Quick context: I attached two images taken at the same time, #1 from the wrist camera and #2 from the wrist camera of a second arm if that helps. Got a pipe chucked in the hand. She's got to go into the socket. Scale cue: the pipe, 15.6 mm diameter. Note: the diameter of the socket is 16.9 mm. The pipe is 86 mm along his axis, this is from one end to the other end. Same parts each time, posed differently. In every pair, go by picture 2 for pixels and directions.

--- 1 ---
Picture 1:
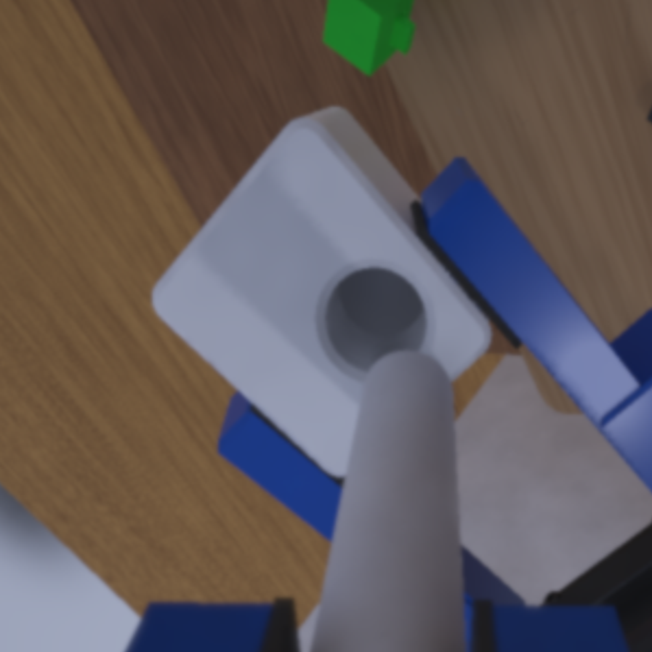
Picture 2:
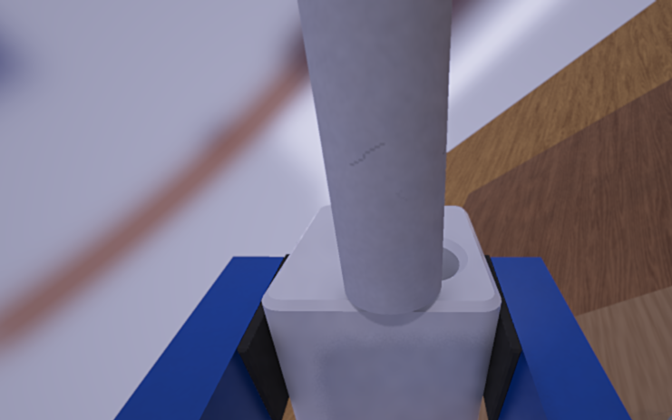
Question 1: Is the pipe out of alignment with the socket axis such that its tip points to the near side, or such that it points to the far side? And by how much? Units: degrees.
far side, 1 deg
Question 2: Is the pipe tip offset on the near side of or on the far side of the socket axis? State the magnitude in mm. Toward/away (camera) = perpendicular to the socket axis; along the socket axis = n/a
near side, 11.8 mm
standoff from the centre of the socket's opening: 1.4 mm

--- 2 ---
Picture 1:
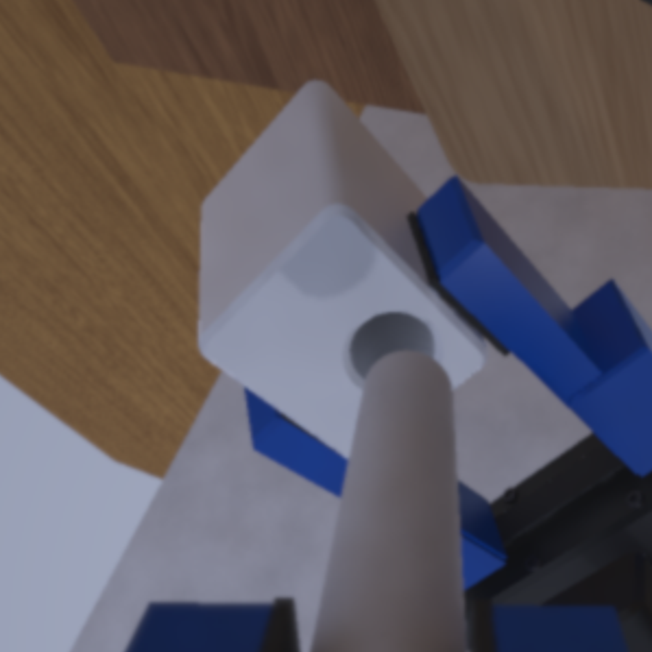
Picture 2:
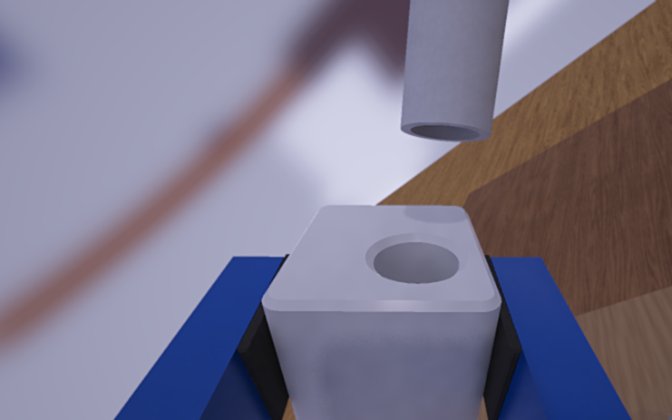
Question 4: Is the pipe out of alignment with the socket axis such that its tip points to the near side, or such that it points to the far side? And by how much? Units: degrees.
near side, 20 deg
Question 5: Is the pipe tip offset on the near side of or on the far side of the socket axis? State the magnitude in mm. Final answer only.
far side, 5.6 mm
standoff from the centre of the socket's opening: 21.2 mm

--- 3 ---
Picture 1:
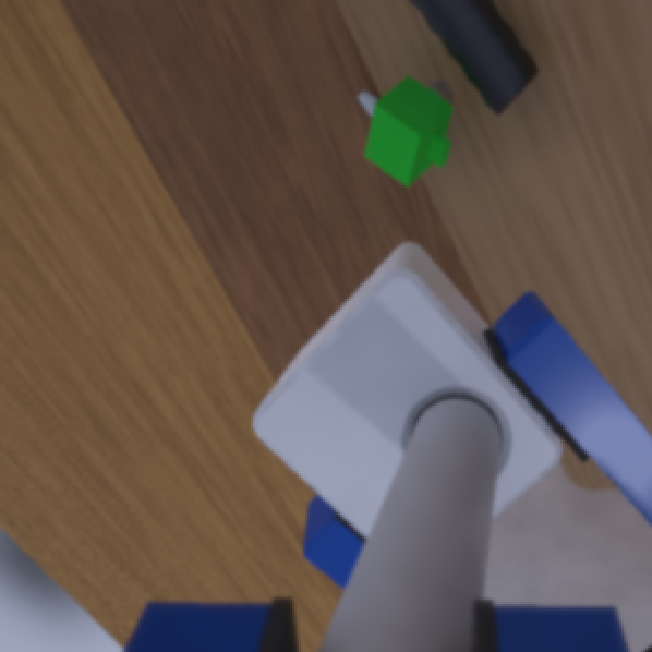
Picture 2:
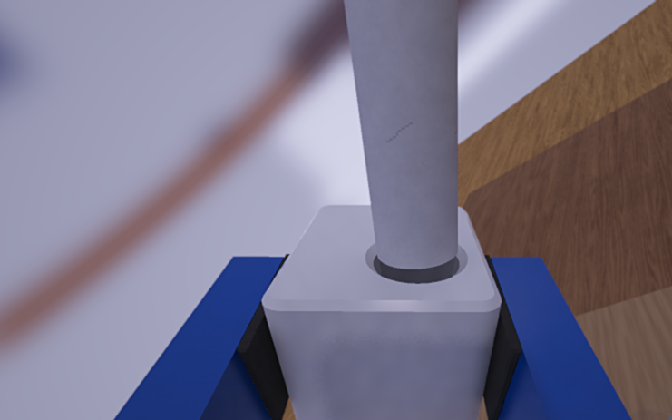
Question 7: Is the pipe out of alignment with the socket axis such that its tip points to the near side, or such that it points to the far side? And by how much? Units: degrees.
near side, 4 deg
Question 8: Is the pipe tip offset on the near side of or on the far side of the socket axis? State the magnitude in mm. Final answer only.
far side, 0.2 mm
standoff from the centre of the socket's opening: 1.0 mm

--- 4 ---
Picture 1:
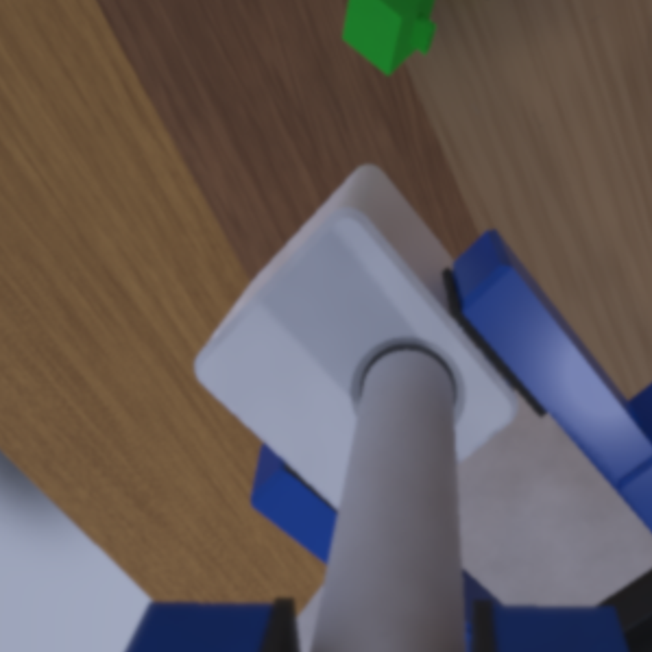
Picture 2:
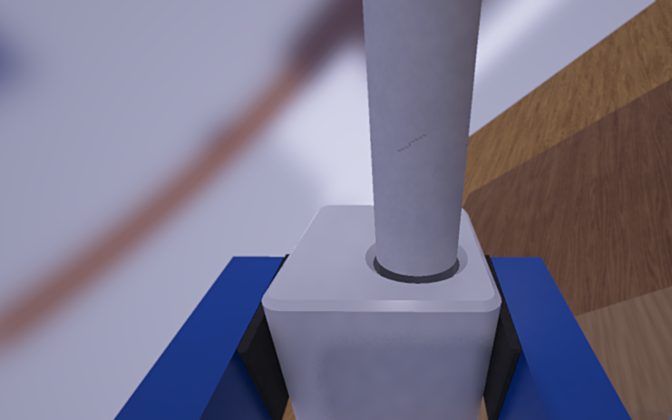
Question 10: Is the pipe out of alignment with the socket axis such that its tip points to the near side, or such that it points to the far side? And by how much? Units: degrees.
0 deg
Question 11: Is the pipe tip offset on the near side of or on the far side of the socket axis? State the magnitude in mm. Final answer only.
0.0 mm
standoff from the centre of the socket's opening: 0.1 mm

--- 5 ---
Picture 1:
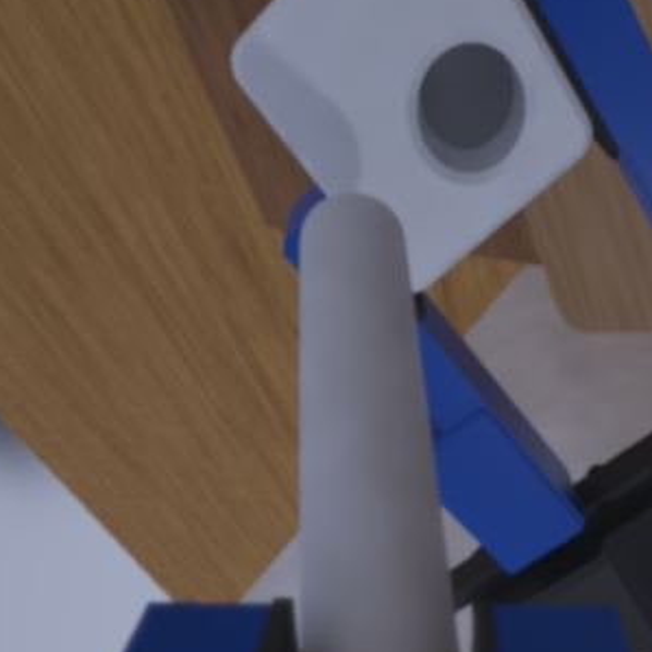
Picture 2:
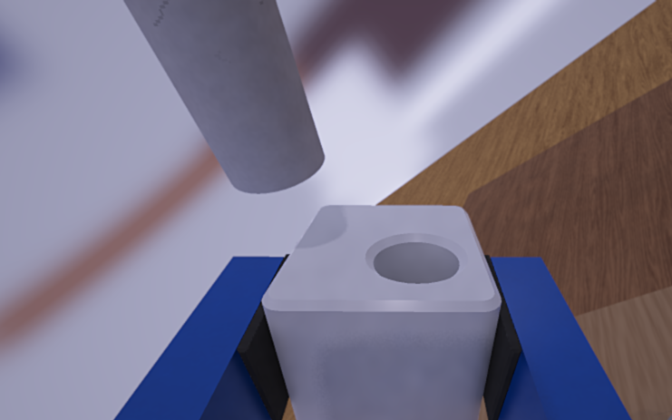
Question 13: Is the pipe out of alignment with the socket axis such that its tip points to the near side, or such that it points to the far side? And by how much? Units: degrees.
far side, 15 deg
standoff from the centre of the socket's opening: 17.0 mm
